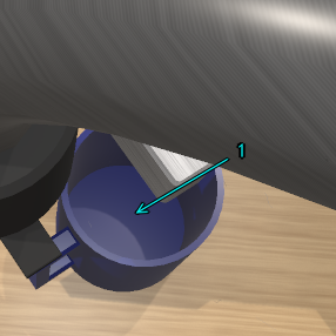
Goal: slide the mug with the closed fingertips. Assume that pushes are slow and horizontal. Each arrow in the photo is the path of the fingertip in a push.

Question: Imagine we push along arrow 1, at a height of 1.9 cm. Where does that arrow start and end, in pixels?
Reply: From (227, 159) to (137, 212)

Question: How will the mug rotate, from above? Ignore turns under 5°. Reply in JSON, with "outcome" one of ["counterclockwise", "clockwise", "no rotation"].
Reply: {"outcome": "no rotation"}
